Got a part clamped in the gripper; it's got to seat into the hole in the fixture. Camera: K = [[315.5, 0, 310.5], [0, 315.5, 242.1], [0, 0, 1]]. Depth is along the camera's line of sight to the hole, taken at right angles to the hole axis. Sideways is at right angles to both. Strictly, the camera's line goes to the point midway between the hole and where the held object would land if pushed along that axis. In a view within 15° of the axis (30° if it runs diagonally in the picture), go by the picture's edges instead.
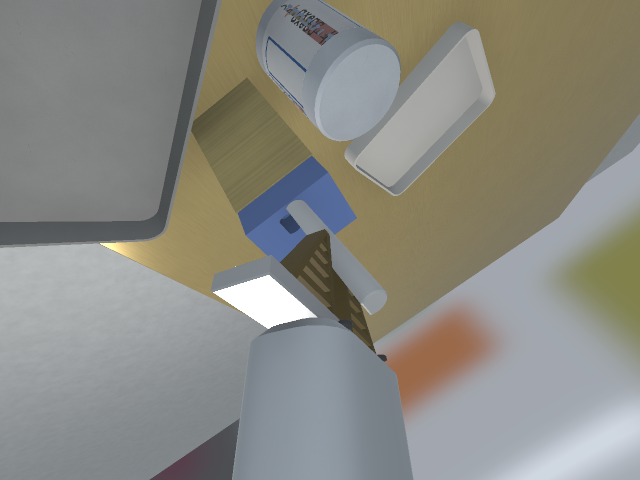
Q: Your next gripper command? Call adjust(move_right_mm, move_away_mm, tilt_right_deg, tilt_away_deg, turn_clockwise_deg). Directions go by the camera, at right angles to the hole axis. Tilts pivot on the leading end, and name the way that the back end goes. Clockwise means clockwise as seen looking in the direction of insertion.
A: adjust(-6.6, 6.5, -4, -1, 0)
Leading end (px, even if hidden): (296, 210)
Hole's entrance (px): (290, 223)
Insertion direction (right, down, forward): [-0.35, -0.57, 0.74]
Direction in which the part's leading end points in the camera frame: [-0.42, -0.54, 0.72]

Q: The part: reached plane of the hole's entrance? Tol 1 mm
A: Yes
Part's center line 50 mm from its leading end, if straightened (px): (333, 268)
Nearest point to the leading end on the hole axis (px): (290, 224)
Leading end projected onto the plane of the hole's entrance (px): (295, 209)
